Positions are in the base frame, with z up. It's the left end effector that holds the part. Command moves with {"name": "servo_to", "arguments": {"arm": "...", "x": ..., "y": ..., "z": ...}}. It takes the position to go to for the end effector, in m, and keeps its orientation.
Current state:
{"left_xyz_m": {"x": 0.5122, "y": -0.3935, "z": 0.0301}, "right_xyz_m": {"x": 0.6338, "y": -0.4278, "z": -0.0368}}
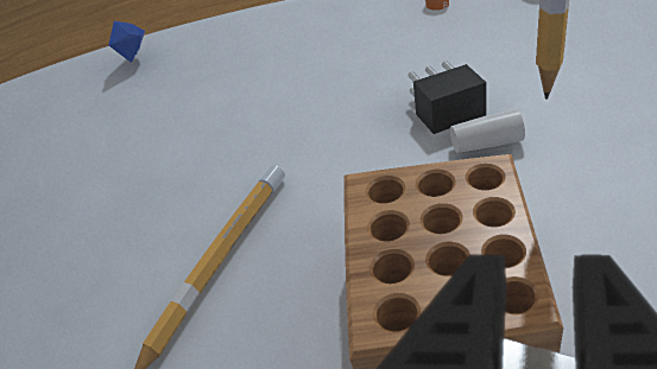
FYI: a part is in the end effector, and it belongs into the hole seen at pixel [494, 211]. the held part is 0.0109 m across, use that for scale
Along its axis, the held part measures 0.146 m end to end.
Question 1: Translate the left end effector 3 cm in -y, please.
{"name": "servo_to", "arguments": {"arm": "left", "x": 0.5122, "y": -0.4235, "z": 0.0301}}
